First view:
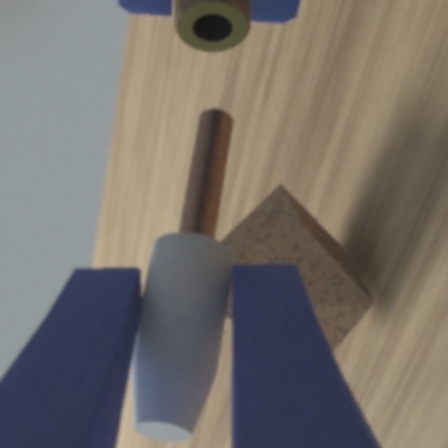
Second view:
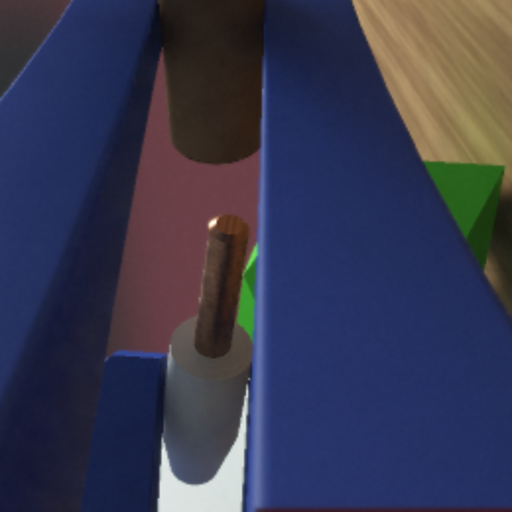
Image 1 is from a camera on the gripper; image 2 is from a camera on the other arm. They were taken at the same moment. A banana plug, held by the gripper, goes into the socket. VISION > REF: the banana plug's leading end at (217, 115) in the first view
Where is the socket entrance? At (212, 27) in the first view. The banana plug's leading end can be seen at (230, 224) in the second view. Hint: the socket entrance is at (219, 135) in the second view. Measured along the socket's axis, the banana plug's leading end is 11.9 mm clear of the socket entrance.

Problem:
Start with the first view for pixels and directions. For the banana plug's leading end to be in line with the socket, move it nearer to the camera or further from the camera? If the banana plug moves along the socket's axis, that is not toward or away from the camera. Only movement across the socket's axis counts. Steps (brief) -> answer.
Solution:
The first view: tip at (217, 115), socket at (212, 27)
The second view: tip at (230, 224), socket at (219, 135)
Let g be the gap along the axis, d the offset away from the first view's camera, and s the offset to the right in the first view
s ≈ 0.4 mm
In the first view it looks 9.6 mm out along the axis: 0.74 g + 0.67 d = 9.6
In the second view it looks 8.8 mm out along the axis: 0.8 g - 0.59 d + 0.09 s = 8.8
Solving: g = 11.9 mm, d = 1.2 mm
Answer: nearer
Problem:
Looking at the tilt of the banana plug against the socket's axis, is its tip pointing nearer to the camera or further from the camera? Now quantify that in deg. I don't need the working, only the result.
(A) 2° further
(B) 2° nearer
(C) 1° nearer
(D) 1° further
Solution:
B
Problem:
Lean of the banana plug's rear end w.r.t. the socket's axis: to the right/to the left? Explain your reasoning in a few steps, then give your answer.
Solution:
Tip at (217, 115)
30 mm back along its center line: (175, 356)
If it were straight, that would be at (220, 354)
The difference has a component of 44.6 px to the left
At about 9.86 px/mm, that's 44.6 / 9.86 = 4.5 mm
Its rear end leans asin(4.5 / 30) = 9° that way, so its tip points to the right
Answer: left
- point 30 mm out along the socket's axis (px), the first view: (214, 246)
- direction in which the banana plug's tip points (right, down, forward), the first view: [0.13, -0.90, 0.42]
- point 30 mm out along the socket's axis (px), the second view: (231, 364)
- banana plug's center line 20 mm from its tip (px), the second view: (209, 359)
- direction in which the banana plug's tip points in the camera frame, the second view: [0.13, -0.82, -0.56]
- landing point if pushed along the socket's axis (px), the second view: (225, 127)
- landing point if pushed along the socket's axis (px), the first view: (216, 35)
